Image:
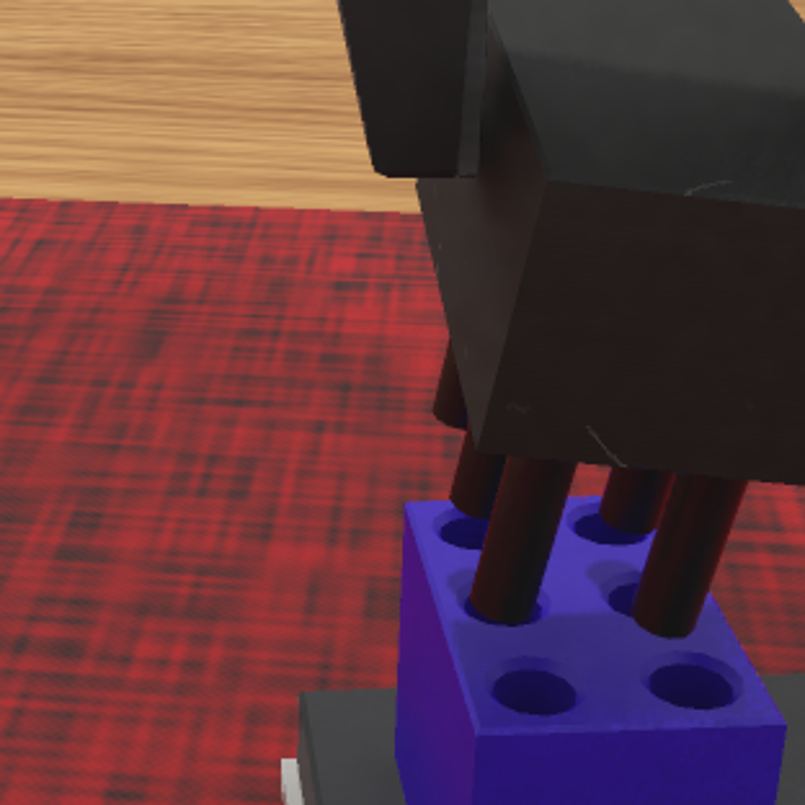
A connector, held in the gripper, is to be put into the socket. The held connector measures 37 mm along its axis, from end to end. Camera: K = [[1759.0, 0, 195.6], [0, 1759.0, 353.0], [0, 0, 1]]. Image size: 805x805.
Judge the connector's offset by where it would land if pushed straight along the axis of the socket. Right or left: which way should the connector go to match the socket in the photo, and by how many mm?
Right, 2.3 mm
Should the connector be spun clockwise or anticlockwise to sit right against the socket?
anticlockwise
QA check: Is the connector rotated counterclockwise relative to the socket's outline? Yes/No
No
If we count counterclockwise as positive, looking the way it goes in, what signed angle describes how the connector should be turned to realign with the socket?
2°
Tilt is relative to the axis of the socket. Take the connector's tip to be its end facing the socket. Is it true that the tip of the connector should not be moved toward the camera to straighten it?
No
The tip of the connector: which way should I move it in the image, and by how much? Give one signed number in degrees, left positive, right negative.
-10°
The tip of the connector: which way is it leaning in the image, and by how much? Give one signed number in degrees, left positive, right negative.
10°
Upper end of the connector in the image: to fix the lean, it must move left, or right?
left
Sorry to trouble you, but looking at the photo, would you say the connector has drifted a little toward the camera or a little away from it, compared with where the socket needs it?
toward
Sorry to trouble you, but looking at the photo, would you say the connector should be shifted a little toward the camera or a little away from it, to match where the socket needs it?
away
